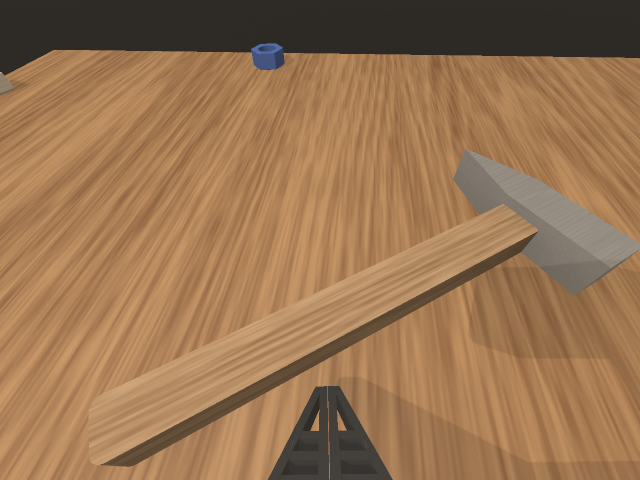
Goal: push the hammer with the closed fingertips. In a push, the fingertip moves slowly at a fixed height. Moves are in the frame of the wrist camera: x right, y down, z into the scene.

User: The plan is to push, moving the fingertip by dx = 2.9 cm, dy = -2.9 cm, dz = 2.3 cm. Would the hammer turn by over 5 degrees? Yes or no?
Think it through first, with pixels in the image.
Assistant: The push goes from (327, 392) to (401, 286).
In the image, it goes mostly up.
The center of mass is at (516, 229).
The push's line passes left of the center of mass.
Pushing up, left of the center of mass, turns it clockwise.
Answer: Yes
